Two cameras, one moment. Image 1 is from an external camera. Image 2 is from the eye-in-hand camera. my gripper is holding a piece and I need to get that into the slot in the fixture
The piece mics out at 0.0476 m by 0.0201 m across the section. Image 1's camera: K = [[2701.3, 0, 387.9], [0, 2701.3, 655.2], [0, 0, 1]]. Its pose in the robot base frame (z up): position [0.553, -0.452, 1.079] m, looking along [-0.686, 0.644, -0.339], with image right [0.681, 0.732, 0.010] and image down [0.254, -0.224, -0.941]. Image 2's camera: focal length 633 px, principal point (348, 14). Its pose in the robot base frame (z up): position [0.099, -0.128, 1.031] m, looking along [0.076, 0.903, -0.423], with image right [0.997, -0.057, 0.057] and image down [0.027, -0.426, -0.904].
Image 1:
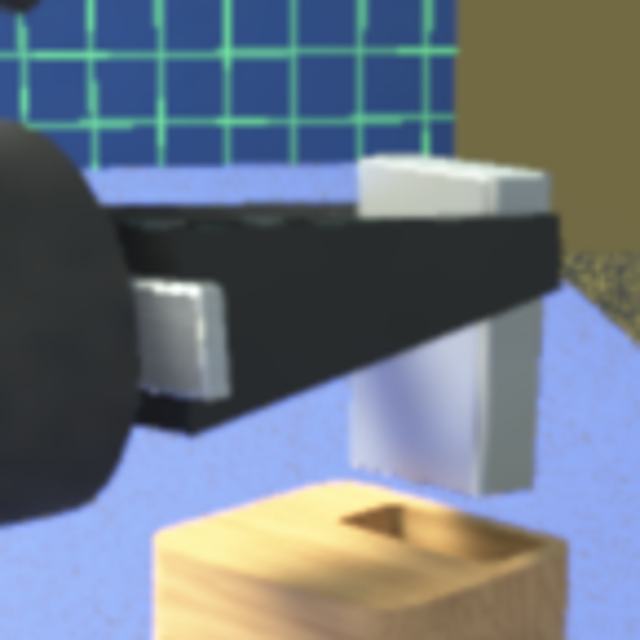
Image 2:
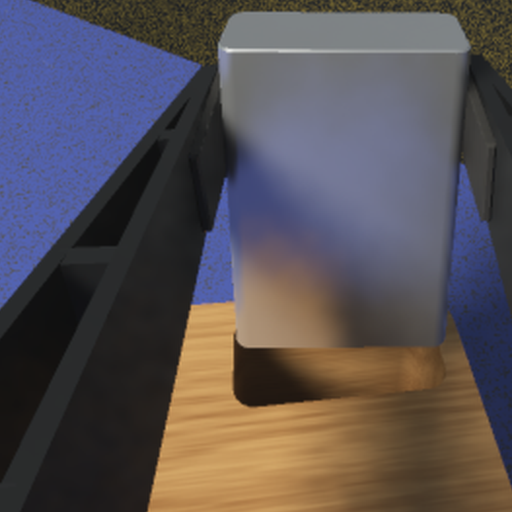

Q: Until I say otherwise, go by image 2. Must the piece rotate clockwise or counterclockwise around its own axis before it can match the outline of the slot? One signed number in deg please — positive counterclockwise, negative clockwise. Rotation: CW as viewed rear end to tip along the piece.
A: 8

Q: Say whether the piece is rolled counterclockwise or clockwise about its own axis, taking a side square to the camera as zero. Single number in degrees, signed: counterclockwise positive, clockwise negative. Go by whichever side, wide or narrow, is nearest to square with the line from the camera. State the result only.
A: 1

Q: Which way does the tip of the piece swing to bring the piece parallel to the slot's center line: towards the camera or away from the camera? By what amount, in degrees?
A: 4 deg away

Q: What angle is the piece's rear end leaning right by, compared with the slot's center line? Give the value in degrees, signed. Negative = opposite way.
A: -3

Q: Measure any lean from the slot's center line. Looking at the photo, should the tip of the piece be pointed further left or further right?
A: It should be pointed further left.
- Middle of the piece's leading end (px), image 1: (440, 476)
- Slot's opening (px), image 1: (440, 531)
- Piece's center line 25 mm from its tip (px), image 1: (445, 371)
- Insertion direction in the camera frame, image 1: [-0.01, 0.94, 0.34]
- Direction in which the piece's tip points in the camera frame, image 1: [-0.04, 0.96, 0.26]
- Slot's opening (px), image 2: (338, 351)
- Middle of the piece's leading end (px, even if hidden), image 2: (341, 313)
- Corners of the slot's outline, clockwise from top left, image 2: (234, 319), (425, 303), (451, 386), (232, 409)
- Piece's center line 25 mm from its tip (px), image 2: (342, 227)
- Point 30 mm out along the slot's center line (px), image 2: (344, 261)
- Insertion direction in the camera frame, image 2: [-0.06, 0.90, 0.42]
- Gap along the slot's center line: 13.8 mm
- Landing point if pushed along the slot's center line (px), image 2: (338, 352)
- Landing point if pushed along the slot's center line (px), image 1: (439, 532)

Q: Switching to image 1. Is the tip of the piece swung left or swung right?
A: It's swung left.

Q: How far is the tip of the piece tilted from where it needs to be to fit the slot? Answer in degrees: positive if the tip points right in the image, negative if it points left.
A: -2°
